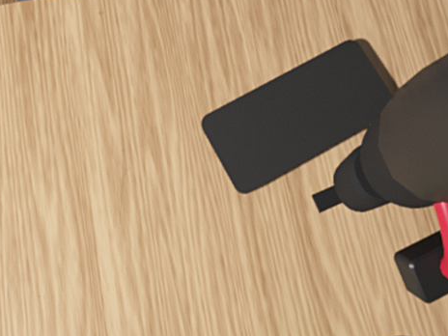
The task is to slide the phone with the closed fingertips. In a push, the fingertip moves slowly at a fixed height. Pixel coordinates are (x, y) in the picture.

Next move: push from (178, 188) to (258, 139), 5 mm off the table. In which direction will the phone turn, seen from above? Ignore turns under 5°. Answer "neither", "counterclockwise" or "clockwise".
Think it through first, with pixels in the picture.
In the picture, it goes mostly right.
The center of mass is at (298, 114).
The push's line passes through the center of mass.
Pushing right, through the center of mass, slides it with almost no turn.
Answer: neither
